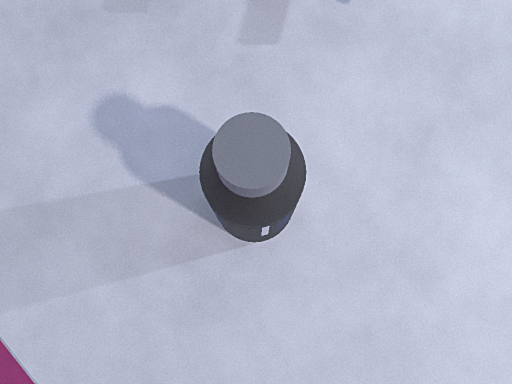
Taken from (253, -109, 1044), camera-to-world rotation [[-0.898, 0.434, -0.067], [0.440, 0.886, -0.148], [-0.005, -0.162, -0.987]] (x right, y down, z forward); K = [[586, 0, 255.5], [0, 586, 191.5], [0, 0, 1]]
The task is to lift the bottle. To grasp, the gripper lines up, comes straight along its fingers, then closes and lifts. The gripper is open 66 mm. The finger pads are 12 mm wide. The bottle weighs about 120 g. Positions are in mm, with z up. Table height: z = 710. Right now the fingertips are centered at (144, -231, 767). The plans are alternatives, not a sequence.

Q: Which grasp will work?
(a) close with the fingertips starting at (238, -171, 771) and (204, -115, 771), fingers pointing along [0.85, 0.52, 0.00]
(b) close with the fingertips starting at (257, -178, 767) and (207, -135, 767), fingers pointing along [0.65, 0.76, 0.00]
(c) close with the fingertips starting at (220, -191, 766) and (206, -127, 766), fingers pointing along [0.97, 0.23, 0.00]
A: (b)

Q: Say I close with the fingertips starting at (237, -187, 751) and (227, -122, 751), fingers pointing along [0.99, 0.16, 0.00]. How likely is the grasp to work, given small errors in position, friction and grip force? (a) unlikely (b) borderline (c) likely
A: c

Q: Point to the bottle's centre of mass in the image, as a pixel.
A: (253, 186)

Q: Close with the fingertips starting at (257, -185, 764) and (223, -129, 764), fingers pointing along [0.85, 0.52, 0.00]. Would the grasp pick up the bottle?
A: Yes

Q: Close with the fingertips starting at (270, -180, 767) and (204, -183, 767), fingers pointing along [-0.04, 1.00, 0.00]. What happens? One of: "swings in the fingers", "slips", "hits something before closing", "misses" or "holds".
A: misses

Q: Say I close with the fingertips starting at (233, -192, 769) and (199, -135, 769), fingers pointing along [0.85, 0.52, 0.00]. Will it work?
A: No

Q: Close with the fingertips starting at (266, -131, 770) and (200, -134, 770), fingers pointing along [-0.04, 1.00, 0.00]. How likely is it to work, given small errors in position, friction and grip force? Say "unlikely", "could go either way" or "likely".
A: likely
